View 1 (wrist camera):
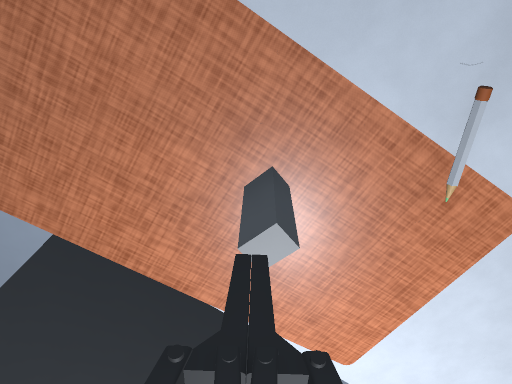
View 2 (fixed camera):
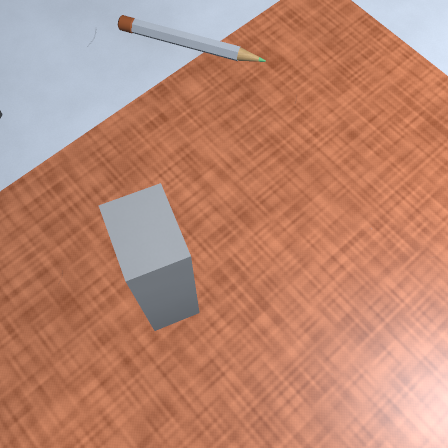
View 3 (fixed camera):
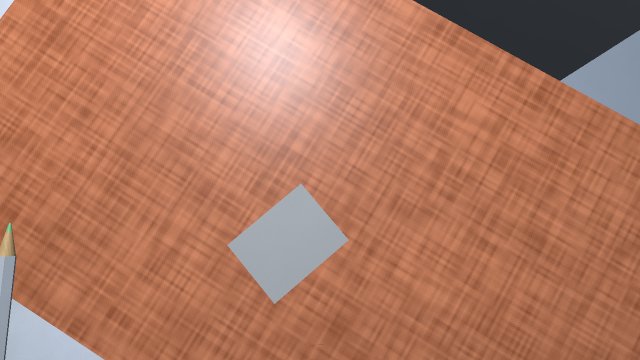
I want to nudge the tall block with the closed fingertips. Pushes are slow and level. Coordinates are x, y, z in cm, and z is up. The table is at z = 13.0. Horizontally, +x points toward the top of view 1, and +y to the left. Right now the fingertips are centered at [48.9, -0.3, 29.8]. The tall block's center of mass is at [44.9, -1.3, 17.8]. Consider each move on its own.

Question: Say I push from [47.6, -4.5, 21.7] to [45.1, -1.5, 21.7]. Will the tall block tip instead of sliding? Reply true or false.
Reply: true

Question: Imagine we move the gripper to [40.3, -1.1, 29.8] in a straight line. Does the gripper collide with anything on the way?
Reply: No

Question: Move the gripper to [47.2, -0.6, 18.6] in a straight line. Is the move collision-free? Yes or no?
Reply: No
